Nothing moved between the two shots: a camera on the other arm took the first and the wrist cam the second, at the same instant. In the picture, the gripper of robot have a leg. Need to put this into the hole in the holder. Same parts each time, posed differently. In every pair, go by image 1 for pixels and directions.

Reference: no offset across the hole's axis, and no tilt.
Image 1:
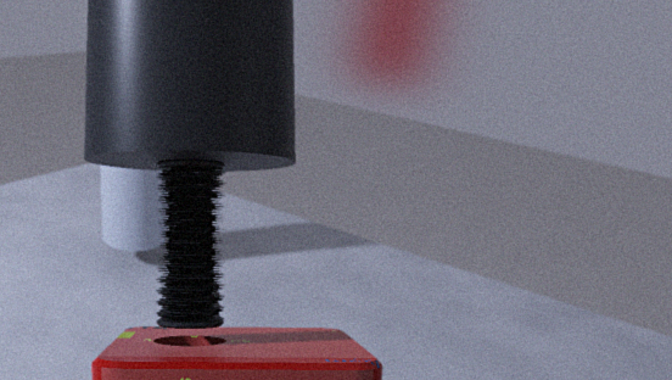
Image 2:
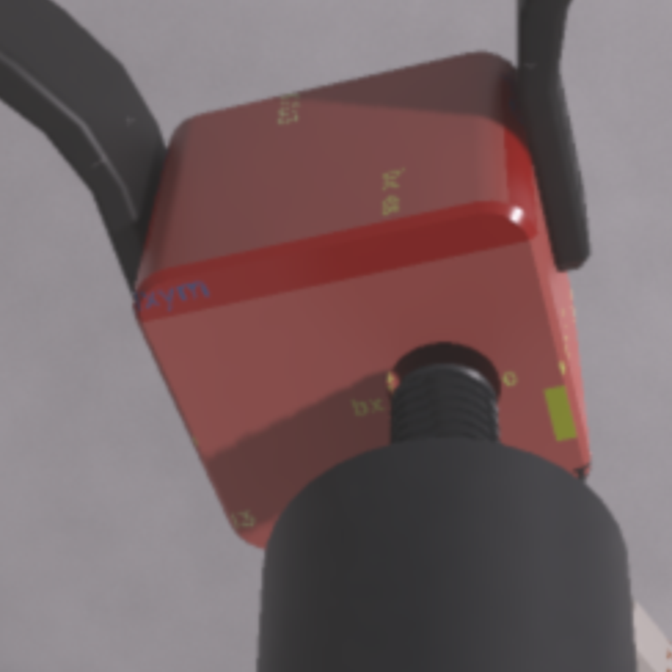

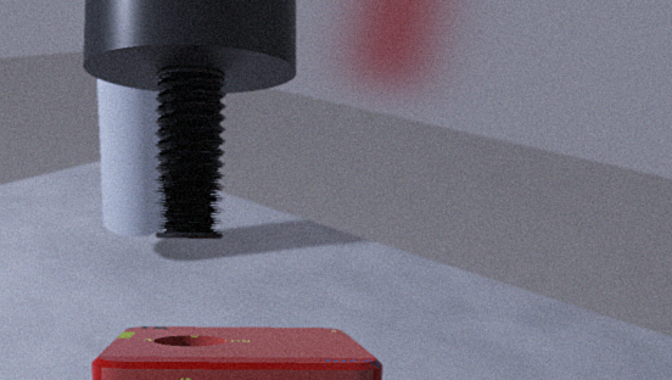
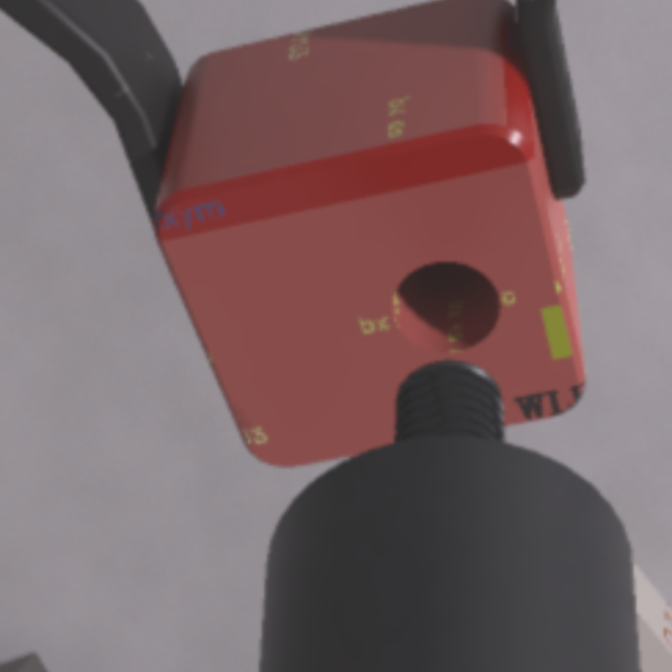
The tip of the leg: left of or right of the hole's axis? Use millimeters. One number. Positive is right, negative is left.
0

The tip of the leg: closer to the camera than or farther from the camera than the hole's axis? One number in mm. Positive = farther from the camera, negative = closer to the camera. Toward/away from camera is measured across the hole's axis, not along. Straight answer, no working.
0

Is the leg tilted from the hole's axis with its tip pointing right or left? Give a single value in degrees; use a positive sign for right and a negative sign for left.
-0.3

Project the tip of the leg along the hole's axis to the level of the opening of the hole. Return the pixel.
(188, 340)

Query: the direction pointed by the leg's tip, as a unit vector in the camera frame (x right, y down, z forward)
[-0.02, 1.00, 0.08]
